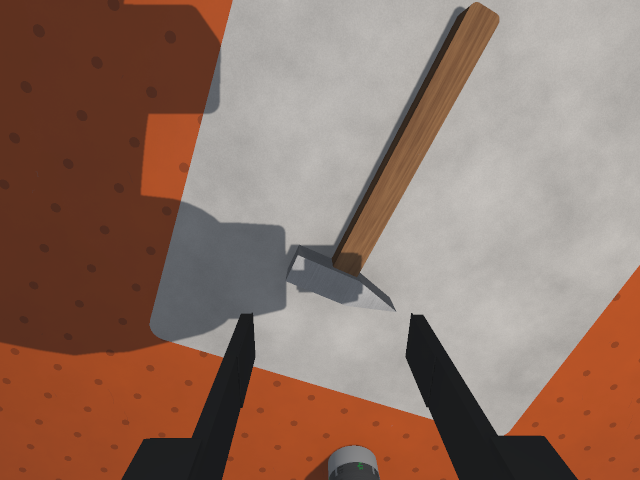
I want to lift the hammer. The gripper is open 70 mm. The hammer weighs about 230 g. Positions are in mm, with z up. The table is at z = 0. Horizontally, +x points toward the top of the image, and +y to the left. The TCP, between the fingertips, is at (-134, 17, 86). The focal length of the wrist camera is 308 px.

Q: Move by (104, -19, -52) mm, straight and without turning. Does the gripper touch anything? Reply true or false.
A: false
